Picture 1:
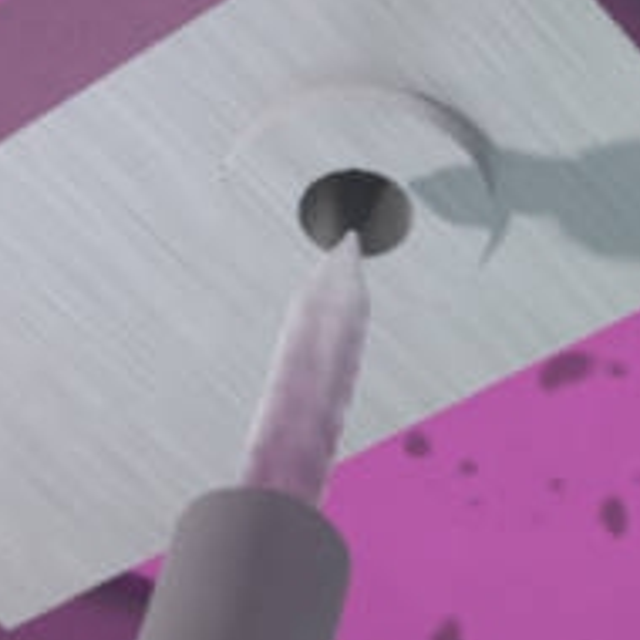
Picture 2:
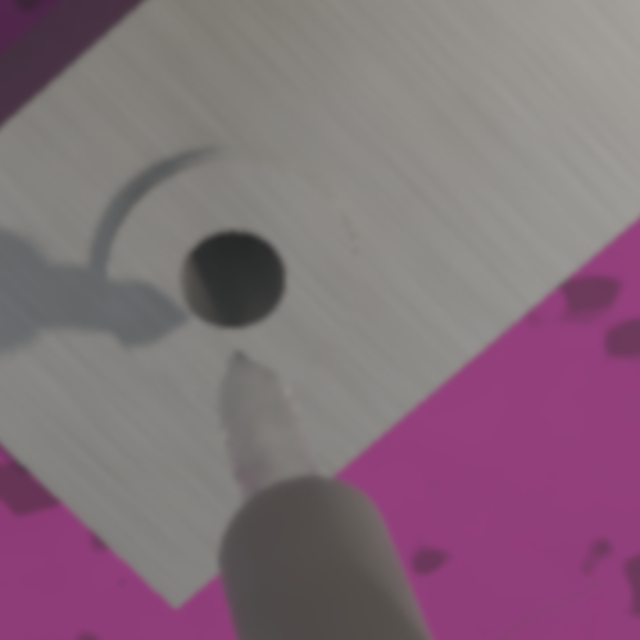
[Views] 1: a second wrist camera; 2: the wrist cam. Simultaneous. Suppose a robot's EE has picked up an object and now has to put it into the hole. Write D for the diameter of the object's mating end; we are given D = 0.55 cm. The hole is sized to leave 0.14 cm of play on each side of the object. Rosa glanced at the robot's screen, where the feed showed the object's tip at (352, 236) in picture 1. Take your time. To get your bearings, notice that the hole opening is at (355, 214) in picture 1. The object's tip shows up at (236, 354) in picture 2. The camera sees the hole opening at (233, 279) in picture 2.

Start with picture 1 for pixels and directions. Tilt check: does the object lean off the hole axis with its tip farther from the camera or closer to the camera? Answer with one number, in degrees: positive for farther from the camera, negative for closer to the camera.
-0.2
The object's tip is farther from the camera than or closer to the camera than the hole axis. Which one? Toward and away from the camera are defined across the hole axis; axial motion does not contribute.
closer
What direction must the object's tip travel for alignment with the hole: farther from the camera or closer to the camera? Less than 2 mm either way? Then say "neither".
farther
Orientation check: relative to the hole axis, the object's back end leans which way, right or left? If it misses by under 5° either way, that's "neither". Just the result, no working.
left
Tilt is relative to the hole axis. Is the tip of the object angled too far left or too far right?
Too far right
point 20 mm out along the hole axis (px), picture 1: (340, 405)
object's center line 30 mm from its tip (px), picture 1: (264, 546)
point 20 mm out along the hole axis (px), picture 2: (236, 394)
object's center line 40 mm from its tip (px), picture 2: (329, 630)
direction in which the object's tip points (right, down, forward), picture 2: [-0.21, -0.24, 0.95]
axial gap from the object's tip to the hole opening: 6.5 mm
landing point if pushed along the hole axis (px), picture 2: (234, 319)
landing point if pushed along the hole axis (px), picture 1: (357, 178)
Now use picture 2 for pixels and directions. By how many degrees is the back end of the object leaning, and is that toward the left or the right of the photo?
7.4°, toward the right.
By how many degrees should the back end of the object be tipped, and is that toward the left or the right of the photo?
7.4°, toward the left.
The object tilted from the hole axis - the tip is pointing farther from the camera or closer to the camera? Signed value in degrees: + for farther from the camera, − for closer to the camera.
0.1
